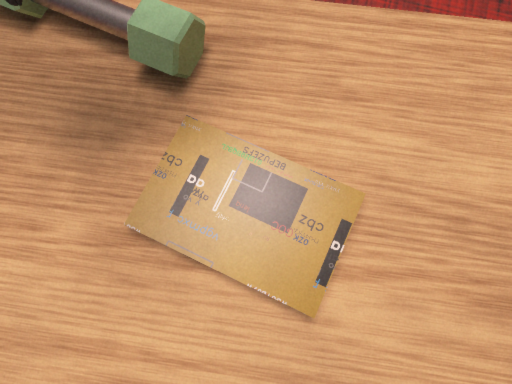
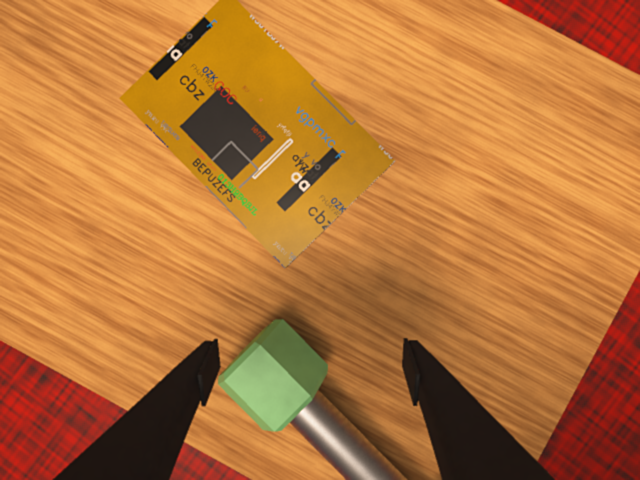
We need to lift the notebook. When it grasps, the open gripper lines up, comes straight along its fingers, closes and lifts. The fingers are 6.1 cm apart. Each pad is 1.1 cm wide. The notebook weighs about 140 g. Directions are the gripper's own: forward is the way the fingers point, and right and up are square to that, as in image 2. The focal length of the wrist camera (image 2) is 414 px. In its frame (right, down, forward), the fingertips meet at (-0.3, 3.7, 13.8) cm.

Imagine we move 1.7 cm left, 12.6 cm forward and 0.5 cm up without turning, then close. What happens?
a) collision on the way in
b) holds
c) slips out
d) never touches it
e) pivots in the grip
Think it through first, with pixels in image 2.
Open fingertips: (240, 226) and (338, 225)
Their height above the table: 0.7 cm
Way in: a finger hits the notebook at (238, 219).
Answer: a

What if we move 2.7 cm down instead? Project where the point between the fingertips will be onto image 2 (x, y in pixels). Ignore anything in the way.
(312, 418)

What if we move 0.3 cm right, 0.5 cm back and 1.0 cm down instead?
(320, 388)

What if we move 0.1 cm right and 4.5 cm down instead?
(314, 457)

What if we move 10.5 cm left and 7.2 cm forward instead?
(105, 268)

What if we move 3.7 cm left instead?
(200, 352)

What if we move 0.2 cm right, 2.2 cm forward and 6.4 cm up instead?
(315, 149)

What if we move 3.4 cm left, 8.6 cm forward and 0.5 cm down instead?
(251, 267)

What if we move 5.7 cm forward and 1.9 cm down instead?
(314, 315)
